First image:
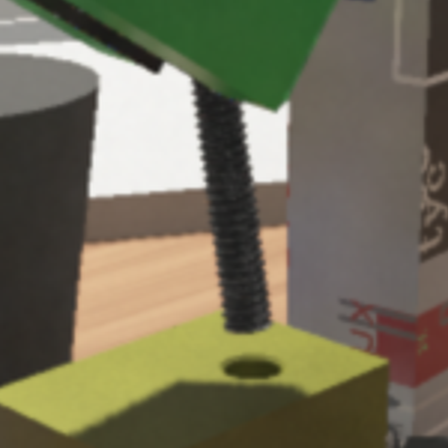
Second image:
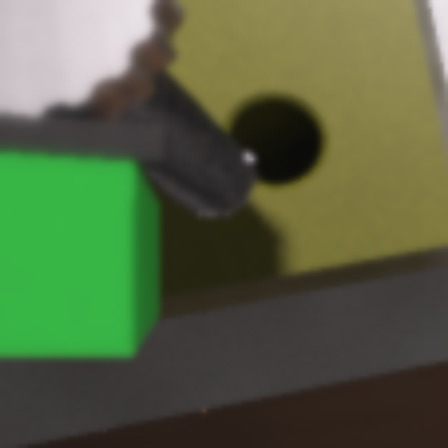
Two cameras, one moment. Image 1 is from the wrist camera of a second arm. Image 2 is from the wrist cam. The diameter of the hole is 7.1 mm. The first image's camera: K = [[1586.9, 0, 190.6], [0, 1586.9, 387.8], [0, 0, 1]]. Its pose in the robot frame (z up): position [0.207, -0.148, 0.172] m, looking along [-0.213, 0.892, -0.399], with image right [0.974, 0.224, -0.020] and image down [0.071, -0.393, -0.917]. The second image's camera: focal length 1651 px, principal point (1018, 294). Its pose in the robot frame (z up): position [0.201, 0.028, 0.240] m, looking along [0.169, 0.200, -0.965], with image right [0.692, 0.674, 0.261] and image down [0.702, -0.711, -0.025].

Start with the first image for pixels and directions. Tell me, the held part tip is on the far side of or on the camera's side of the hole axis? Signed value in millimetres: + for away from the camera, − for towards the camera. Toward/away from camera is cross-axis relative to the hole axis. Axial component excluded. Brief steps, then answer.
Tip at (249, 328), hole at (252, 366)
Gap along the axis ≈ 6.8 mm
Pushed straight in, it lands at (249, 382)
Its miss has a component of 15.8 px towards the camera
Scale that way ≈ 3.33 px/mm
Offset = 15.8 / 3.33 = 4.7 mm
Answer: -4.7
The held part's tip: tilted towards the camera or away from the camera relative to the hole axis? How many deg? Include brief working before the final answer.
If it were straight, the held part would be seen about 69° from end-on
It's seen about 75° from end-on
Its rear end leans 75 - 69 = 6° away from the camera, so its tip points towards the camera
Answer: towards, 6°
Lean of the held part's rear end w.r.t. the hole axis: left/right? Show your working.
Tip at (249, 328)
20 mm back along its center line: (225, 155)
If it were straight, that would be at (247, 158)
The difference has a component of 22.9 px left
At about 9.08 px/mm, that's 22.9 / 9.08 = 2.5 mm
Its rear end leans asin(2.5 / 20) = 7° that way, so its tip points right
Answer: left
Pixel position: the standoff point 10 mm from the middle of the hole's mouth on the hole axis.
(252, 287)
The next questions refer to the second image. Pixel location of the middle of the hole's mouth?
(274, 141)
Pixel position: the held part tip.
(214, 179)
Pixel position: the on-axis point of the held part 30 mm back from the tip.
(78, 52)
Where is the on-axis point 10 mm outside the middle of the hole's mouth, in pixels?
(250, 126)
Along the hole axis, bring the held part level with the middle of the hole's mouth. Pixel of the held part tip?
(233, 187)
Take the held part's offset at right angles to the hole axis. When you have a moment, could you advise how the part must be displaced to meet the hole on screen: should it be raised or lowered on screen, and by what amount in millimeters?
Raised, 3.7 mm
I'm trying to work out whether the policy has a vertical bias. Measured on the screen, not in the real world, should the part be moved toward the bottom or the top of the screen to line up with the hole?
Top
